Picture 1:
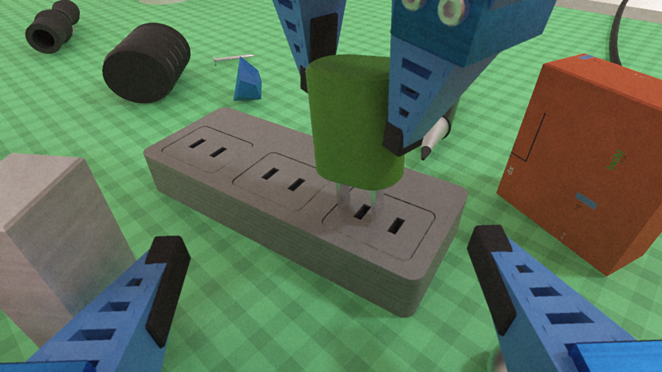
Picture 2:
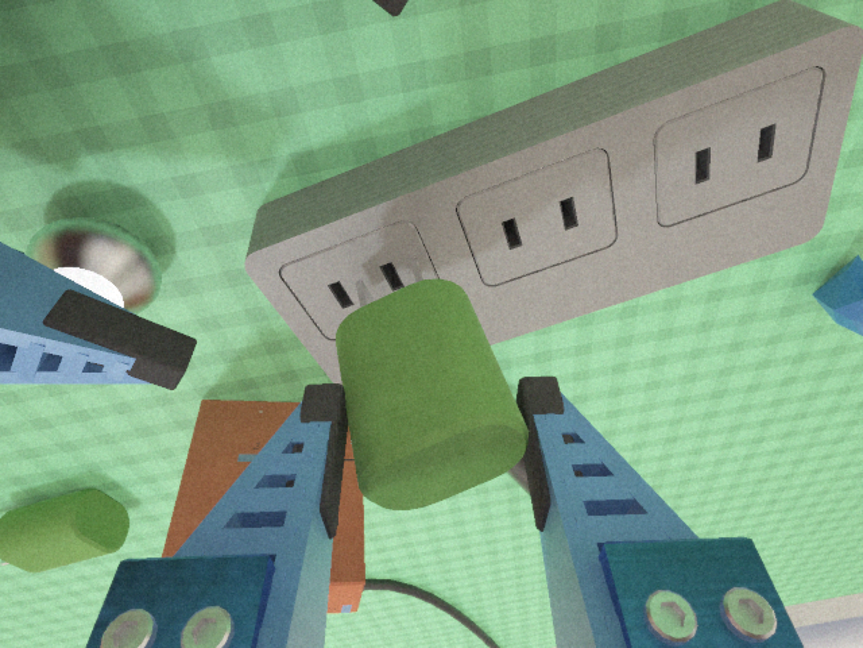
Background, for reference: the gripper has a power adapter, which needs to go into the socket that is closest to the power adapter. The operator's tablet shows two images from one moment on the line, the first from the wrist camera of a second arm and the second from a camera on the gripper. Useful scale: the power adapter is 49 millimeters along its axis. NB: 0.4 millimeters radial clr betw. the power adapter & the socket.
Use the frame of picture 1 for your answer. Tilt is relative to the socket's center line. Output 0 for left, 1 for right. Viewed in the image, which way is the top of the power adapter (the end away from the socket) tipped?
0
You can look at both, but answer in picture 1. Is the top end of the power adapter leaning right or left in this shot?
Left.
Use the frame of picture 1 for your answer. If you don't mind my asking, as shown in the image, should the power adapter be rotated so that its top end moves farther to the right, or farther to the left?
Its top end should move 5° farther to the right.
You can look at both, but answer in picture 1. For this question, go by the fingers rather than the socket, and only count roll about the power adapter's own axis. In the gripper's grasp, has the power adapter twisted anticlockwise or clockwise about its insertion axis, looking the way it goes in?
Anticlockwise
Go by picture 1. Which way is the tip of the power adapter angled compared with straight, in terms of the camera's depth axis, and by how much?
Toward the camera, 6°
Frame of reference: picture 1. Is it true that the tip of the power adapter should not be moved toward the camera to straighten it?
Yes
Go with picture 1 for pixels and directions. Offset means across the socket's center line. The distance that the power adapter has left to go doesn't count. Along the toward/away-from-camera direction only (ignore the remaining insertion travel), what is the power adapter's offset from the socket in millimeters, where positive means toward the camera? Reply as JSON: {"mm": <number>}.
{"mm": -1.1}
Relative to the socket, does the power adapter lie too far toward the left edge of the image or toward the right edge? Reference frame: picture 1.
It lies too far toward the left edge.
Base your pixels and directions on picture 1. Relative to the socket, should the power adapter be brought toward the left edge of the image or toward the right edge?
It should be brought toward the right edge.
